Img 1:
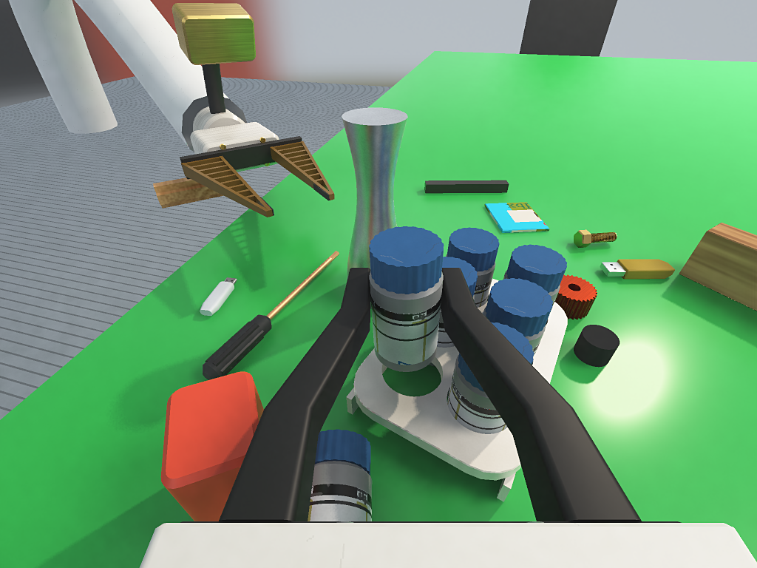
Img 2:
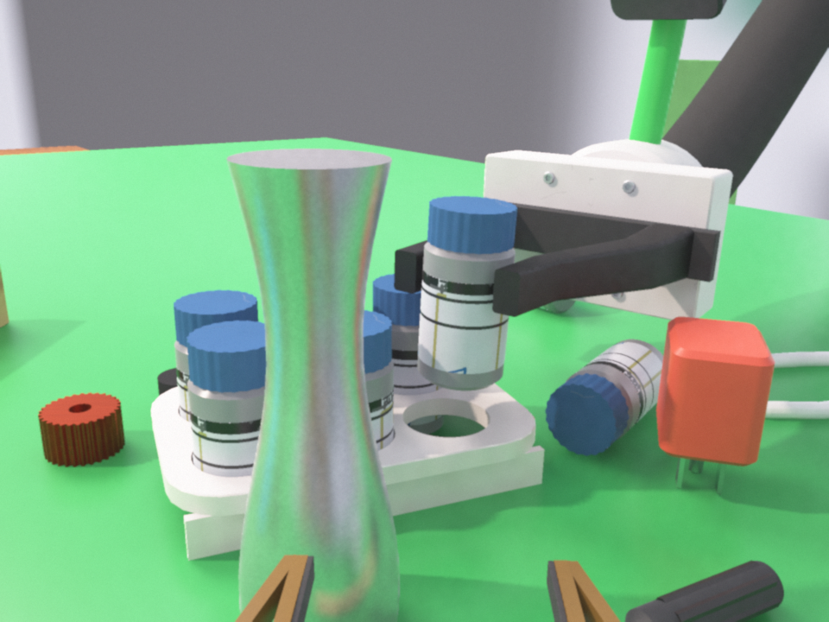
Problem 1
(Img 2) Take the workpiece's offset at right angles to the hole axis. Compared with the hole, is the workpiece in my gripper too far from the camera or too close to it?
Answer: It's too close to the camera.
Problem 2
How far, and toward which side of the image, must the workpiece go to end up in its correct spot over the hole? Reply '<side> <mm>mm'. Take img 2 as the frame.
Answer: left 4.0mm
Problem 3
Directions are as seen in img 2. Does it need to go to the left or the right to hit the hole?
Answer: left
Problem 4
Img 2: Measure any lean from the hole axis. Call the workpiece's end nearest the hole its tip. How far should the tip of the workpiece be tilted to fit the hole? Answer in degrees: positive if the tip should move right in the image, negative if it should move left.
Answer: +2°
